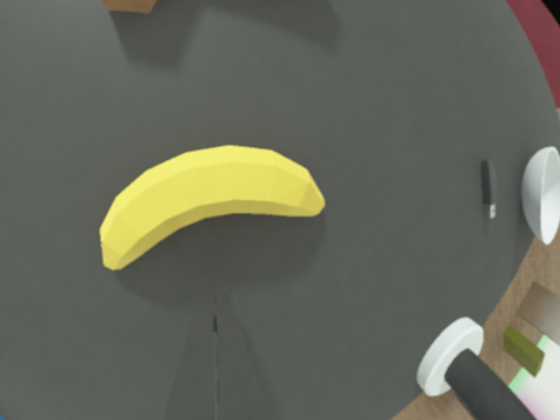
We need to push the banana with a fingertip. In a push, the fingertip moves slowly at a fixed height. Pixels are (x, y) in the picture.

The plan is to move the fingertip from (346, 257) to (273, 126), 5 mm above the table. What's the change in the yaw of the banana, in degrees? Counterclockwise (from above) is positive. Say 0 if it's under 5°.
36
